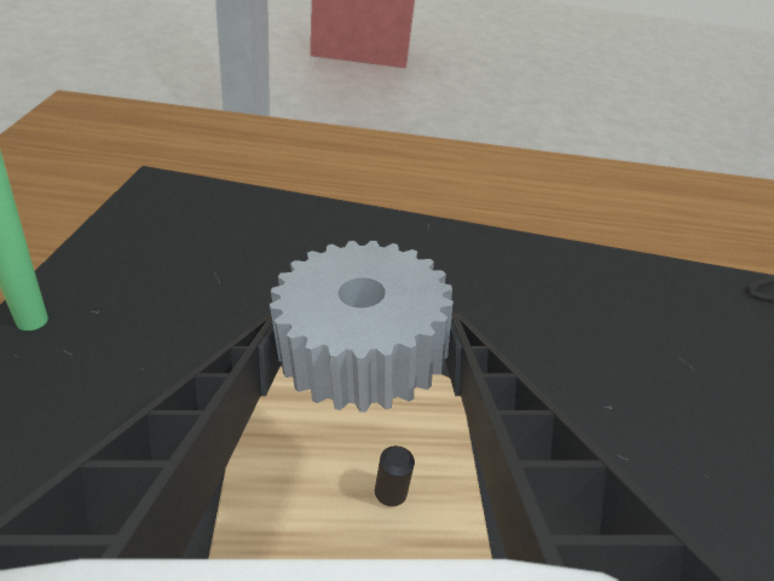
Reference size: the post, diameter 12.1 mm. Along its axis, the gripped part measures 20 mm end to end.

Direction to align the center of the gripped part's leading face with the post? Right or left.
right

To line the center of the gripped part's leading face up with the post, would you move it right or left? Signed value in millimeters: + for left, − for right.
-16.1

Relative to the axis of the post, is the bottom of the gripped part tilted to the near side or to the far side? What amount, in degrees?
far side, 1°

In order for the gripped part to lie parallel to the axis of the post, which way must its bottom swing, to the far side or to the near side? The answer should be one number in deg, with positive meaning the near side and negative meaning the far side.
1

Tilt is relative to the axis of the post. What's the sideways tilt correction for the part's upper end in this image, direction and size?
Right, 6°
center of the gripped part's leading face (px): (363, 345)
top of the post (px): (398, 456)
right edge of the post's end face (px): (409, 458)
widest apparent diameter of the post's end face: 24 px
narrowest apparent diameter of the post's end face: 20 px
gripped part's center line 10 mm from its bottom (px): (362, 319)
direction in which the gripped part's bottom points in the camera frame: [0.00, 0.77, 0.63]
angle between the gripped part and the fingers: 64°
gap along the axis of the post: 51.2 mm
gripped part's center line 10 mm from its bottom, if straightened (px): (366, 319)
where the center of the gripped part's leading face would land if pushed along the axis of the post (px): (351, 452)
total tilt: 6°
